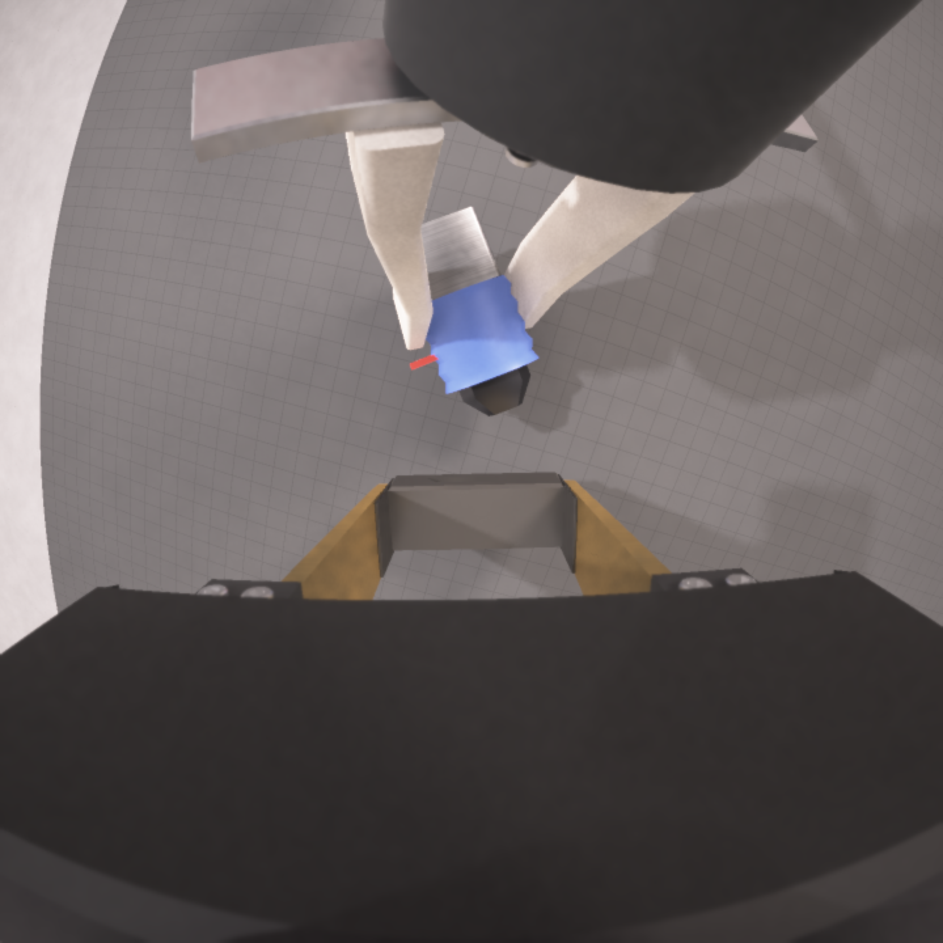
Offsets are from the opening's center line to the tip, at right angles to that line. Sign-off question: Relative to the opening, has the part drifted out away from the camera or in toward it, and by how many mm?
Out away from the camera, 8.0 mm
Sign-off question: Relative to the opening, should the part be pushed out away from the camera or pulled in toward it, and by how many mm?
In toward the camera, 8.0 mm
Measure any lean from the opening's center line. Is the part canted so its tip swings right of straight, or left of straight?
Right
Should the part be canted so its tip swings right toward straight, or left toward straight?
Left
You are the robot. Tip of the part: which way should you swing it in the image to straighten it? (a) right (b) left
b
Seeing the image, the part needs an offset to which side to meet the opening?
The left
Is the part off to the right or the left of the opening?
It's off to the right.
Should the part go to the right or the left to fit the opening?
It should go to the left.
